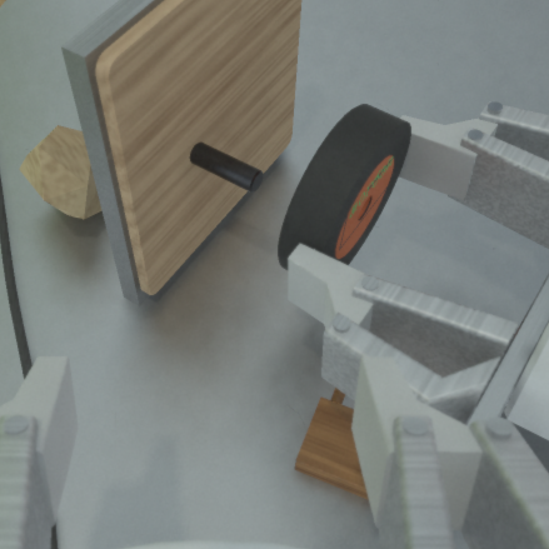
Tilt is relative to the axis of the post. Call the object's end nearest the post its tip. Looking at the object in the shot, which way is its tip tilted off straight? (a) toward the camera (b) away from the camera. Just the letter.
a
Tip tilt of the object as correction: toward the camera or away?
As correction, the tip should be tilted 2° away from the camera.
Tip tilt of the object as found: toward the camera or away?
As found, the tip is tilted 2° toward the camera.
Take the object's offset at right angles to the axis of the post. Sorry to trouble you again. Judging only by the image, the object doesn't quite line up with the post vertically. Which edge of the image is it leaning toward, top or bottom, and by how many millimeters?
Top, 7.4 mm
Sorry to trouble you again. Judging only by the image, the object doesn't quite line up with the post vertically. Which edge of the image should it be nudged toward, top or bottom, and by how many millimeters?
Bottom, 7.4 mm
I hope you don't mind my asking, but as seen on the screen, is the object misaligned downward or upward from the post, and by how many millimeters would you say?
Upward, 7.4 mm
